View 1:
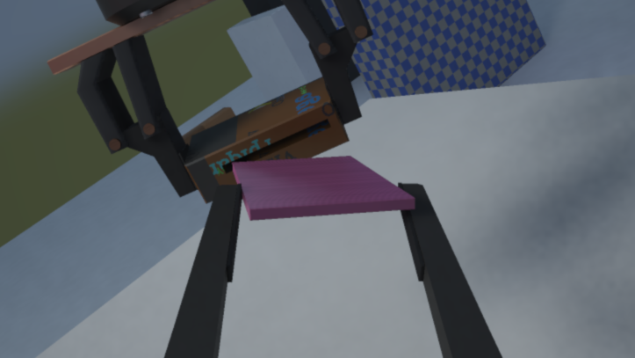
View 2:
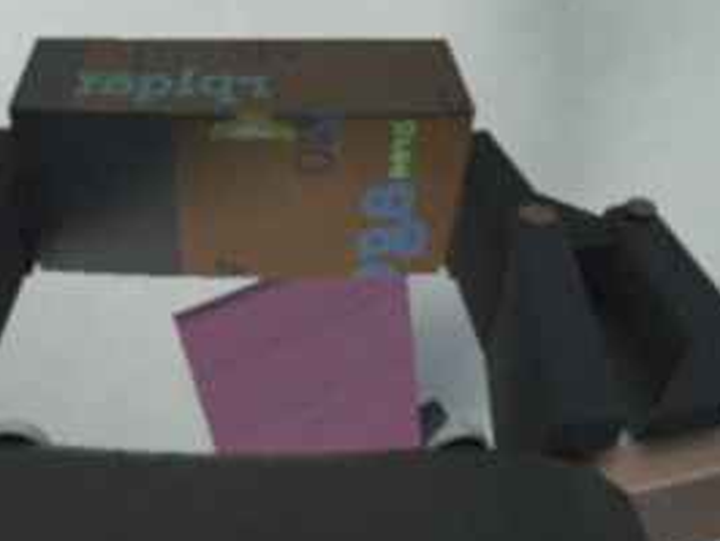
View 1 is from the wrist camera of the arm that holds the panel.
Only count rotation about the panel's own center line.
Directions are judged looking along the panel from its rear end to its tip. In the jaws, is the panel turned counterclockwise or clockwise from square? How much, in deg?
counterclockwise, 2°
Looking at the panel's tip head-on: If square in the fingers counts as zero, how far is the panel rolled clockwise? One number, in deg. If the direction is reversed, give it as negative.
2
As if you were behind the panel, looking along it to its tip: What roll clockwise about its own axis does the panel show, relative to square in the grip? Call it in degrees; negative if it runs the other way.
-2
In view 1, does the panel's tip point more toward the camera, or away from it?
away
